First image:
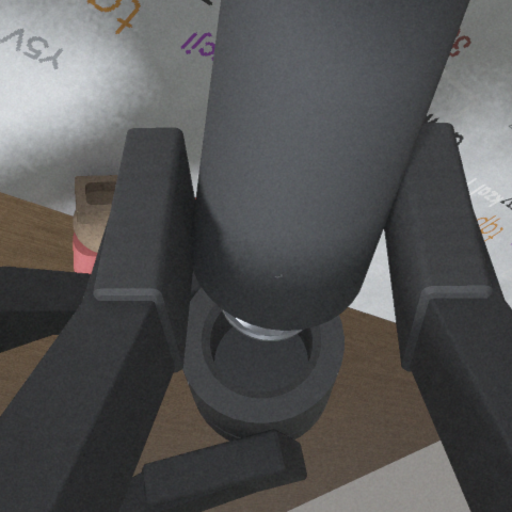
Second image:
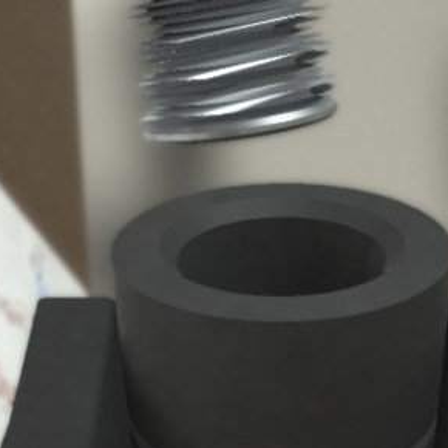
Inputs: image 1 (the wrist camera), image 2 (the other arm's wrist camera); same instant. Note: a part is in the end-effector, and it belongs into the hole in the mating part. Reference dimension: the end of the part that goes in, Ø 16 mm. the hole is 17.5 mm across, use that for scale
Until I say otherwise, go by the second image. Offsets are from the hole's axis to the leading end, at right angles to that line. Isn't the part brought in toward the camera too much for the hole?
No
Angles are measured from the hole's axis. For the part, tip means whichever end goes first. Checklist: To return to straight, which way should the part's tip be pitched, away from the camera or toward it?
The tip should be pitched 9° away from the camera.
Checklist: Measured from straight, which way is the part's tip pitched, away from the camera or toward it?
The tip is pitched 9° toward the camera.
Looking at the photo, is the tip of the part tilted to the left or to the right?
To the right.
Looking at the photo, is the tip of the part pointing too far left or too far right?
It's pointing too far right.
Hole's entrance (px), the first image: (261, 338)
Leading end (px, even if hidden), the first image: (267, 298)
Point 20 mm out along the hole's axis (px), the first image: (261, 292)
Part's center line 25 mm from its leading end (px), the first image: (291, 199)
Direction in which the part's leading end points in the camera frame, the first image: [-0.13, 0.60, 0.79]
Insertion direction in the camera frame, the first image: [-0.01, 0.48, 0.88]
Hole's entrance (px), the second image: (281, 241)
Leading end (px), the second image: (241, 125)
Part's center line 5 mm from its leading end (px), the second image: (231, 58)
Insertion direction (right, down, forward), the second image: [0.01, 0.83, 0.55]
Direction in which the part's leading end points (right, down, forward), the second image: [0.13, 0.90, 0.42]
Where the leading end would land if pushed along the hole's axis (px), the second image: (243, 234)
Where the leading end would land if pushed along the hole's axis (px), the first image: (266, 318)
